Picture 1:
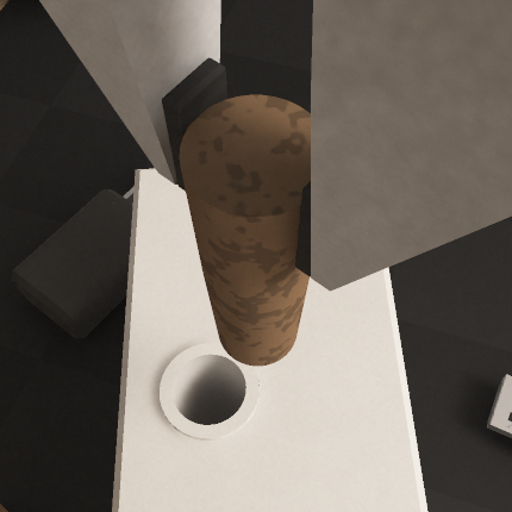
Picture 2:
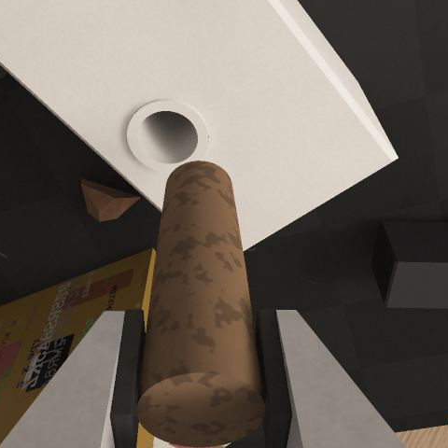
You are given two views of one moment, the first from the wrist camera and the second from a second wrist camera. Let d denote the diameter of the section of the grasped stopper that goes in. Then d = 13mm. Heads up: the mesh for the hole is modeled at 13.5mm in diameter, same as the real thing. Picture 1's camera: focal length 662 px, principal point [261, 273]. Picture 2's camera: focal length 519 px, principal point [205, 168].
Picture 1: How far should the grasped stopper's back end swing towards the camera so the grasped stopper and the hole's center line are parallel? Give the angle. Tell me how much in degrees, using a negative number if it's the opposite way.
-2.8

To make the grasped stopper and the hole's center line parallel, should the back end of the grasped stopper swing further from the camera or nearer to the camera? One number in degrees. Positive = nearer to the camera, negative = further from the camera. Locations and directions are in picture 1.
-2.8

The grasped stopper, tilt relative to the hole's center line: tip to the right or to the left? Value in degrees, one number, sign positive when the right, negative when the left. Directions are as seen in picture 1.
-1.2

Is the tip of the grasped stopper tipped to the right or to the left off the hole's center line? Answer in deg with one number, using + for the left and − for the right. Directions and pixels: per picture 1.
1.2

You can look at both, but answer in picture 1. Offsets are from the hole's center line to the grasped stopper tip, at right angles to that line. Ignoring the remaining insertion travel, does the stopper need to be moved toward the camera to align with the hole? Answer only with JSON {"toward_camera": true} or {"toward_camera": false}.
{"toward_camera": false}

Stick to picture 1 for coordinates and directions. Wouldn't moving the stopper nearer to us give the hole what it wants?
No

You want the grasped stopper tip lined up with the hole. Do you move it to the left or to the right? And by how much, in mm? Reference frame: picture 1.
left, 9.5 mm

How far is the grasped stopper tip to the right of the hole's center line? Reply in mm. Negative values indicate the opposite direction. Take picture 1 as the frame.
9.5
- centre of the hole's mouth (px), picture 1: [209, 388]
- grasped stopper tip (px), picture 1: [257, 328]
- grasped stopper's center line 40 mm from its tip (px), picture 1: [255, 160]
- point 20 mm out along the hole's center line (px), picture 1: [196, 344]
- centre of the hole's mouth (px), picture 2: [167, 138]
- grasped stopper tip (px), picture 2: [199, 188]
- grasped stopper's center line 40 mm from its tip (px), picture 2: [200, 402]
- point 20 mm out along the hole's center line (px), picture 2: [157, 189]
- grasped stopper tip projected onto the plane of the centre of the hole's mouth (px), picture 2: [204, 117]
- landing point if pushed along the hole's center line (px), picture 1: [263, 392]

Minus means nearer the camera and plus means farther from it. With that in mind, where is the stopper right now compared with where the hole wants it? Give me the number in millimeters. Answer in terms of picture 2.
-6.5 mm

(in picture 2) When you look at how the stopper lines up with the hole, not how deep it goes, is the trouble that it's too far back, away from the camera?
No
